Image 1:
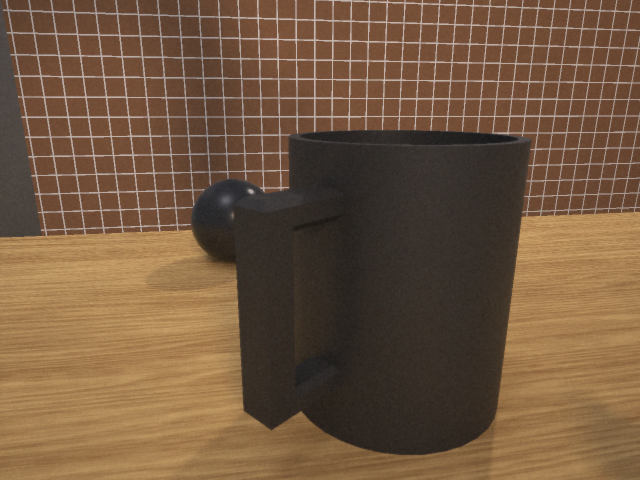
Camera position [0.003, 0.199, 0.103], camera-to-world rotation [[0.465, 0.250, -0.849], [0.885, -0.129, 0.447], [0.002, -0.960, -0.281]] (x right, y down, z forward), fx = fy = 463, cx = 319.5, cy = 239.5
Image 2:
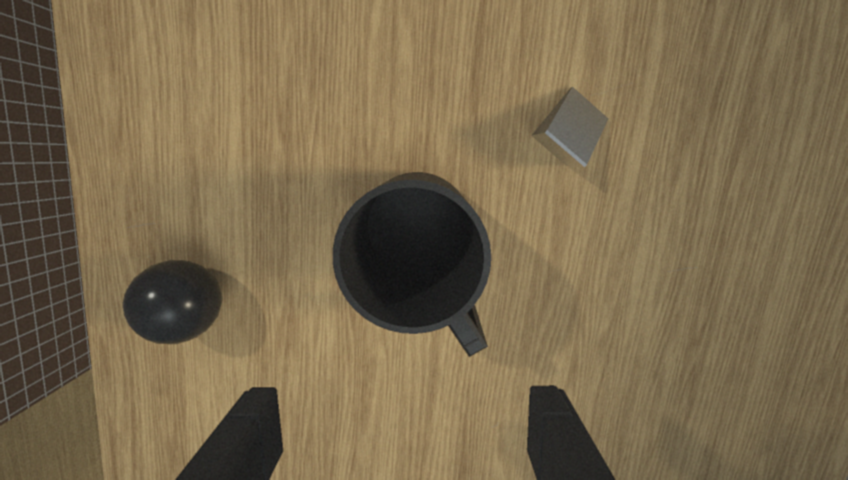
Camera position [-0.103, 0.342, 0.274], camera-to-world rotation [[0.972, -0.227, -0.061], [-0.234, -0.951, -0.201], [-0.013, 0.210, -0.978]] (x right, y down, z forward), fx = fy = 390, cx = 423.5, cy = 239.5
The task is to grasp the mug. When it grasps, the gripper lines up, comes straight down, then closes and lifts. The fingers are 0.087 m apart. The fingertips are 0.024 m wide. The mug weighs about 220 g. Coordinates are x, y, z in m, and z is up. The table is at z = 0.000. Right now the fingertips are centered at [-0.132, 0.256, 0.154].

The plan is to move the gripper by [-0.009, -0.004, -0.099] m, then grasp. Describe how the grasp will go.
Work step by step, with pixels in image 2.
Open fingertips: [329, 321] and [473, 320]
Their height above the table: 0.055 m
Way in: a finger hits the mug at [483, 347].
Answer: A finger hits the mug on the way in.

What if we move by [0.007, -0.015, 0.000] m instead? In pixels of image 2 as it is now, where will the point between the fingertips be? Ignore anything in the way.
[433, 451]

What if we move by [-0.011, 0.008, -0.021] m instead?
[374, 373]
